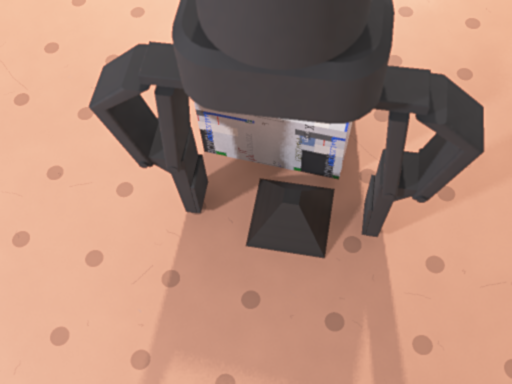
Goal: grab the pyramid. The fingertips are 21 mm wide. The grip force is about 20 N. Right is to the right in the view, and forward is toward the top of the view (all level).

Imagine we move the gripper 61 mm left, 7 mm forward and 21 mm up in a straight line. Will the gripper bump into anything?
Yes.
